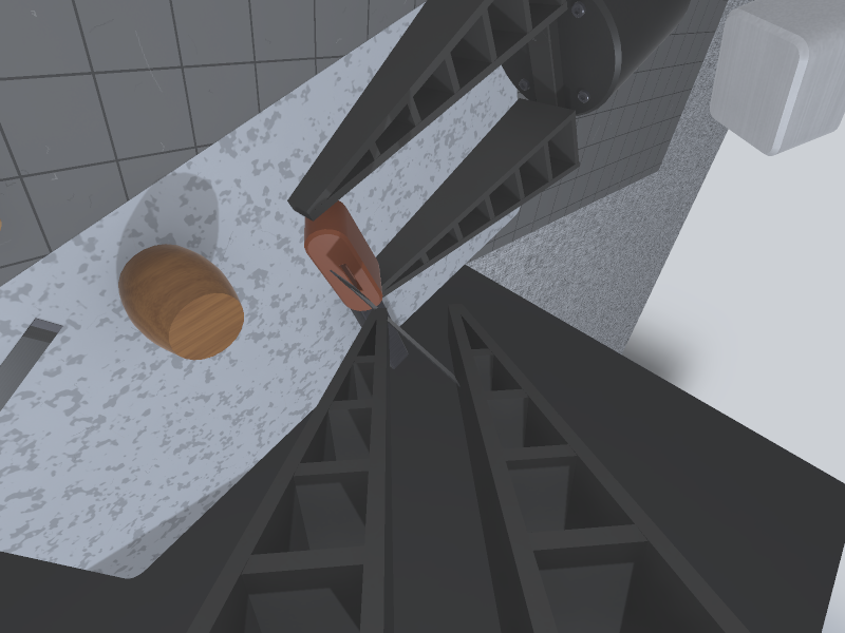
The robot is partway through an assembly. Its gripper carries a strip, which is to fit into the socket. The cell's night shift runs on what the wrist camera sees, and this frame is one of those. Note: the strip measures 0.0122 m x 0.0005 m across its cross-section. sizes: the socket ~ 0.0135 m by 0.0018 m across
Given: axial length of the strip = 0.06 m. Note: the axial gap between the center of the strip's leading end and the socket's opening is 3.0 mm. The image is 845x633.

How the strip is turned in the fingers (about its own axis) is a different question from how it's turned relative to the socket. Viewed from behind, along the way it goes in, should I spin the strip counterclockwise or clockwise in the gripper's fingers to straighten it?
clockwise

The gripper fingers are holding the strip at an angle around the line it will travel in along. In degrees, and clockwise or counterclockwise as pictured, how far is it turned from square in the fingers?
33 degrees, counterclockwise

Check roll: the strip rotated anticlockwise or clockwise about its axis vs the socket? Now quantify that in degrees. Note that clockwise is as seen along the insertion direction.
13 degrees anticlockwise

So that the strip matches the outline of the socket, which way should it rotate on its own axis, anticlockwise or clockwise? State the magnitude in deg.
13 degrees clockwise

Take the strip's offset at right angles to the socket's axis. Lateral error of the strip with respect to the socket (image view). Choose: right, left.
Left

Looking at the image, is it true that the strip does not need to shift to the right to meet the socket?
No

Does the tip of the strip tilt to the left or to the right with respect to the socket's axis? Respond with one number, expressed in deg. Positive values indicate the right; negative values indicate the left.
-32

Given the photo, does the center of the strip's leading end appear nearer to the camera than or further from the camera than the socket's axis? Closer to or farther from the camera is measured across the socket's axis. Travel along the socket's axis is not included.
nearer

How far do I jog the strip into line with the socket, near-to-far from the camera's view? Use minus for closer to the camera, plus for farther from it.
+4 mm

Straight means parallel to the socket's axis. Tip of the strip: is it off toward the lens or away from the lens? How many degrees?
Away from the lens, 8°

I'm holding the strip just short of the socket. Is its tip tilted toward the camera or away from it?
Away from the camera.
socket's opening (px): (351, 278)
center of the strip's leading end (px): (341, 278)
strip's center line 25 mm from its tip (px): (390, 321)
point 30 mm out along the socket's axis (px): (357, 354)
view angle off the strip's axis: 48 degrees
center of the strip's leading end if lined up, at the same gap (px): (352, 285)
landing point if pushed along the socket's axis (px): (341, 271)
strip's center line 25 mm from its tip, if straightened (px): (344, 342)
